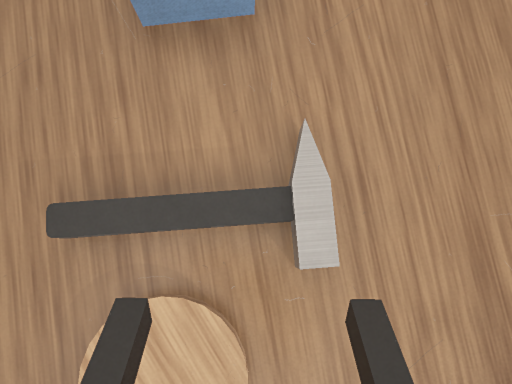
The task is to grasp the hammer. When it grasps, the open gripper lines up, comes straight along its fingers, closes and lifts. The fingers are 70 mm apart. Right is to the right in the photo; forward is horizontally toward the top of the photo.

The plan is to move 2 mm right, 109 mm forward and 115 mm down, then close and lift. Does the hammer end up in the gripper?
No

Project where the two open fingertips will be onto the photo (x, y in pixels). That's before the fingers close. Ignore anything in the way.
[204, 121] and [301, 122]

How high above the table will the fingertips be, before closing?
19 mm
